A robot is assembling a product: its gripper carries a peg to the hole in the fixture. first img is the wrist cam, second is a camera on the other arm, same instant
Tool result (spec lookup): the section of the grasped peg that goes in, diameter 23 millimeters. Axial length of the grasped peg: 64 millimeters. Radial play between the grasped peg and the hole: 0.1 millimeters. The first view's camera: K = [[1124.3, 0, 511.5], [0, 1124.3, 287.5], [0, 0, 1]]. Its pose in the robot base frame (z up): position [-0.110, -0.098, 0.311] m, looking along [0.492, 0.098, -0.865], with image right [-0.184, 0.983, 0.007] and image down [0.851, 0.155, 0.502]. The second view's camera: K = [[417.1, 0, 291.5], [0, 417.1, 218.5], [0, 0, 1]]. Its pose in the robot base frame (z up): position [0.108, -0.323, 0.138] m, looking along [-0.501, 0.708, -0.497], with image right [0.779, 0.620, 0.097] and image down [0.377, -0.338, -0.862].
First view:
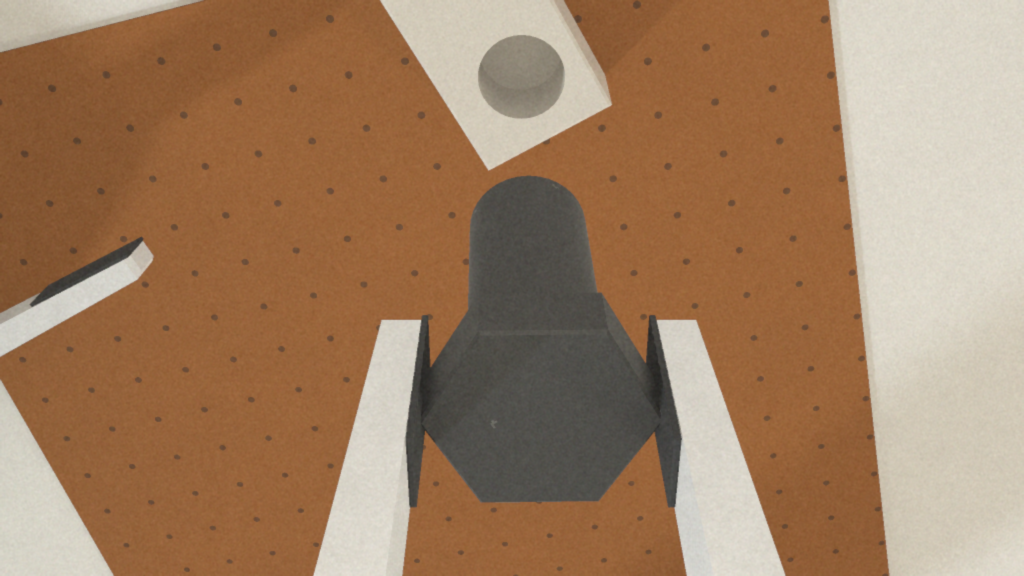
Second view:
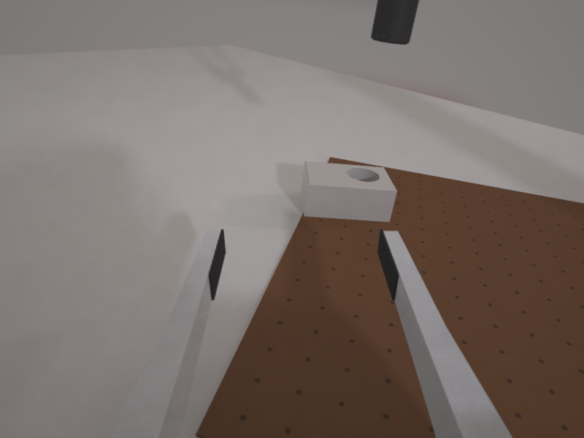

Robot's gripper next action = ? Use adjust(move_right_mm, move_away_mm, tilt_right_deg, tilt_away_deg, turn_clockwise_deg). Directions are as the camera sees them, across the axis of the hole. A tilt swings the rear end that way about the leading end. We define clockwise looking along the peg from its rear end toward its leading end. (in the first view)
adjust(0.1, 0.0, -1, 0, 0)
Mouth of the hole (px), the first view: (521, 77)
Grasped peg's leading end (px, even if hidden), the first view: (527, 225)
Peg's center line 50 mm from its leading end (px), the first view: (537, 369)
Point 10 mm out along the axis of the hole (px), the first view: (522, 90)
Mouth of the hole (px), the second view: (363, 174)
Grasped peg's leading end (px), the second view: (389, 41)
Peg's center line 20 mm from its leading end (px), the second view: (397, 4)
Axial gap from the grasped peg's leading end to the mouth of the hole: 87 mm
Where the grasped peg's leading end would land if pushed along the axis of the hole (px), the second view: (363, 174)
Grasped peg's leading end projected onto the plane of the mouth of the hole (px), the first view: (521, 77)
